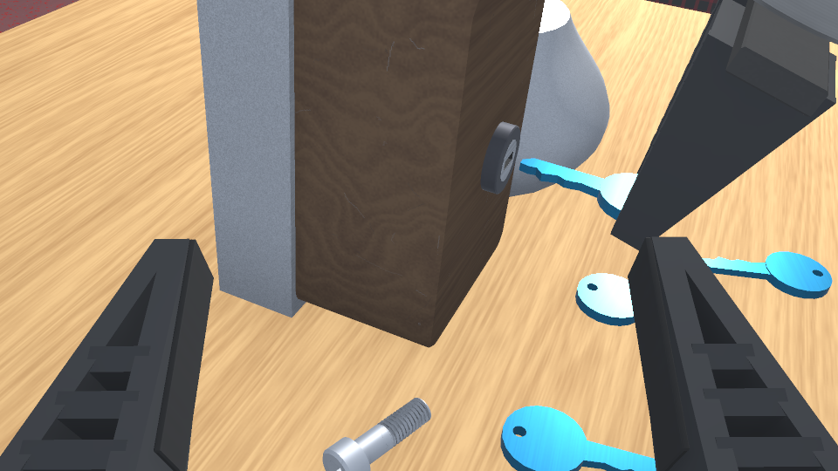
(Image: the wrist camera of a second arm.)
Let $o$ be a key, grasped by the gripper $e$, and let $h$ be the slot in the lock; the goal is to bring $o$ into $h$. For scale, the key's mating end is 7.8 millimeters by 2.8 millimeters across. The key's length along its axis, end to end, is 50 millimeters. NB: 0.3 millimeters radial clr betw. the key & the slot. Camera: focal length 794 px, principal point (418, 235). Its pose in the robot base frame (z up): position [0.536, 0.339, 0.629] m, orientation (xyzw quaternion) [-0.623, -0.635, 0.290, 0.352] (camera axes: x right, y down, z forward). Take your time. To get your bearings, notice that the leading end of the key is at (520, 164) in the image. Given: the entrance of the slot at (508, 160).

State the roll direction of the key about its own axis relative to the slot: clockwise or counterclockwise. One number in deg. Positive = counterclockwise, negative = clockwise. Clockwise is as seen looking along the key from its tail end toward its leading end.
0

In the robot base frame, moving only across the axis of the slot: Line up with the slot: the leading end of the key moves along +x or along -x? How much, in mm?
0.0 mm

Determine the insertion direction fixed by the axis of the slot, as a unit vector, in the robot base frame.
[-0.43, -0.90, 0.00]

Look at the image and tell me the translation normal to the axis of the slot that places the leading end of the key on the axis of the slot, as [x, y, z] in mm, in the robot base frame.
[0.0, 0.0, 0.2]

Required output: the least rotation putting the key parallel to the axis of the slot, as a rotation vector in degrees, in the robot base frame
[0, 0, 0]

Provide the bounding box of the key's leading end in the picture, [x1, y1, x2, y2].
[518, 159, 522, 170]

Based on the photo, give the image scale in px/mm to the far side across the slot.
0.7

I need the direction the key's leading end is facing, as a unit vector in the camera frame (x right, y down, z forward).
[-0.91, -0.31, 0.28]

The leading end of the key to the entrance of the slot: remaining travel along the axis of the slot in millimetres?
4.1 mm

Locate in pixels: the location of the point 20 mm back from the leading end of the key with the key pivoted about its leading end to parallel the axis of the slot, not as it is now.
(582, 182)

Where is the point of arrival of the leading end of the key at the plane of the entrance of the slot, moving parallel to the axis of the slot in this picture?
(508, 161)
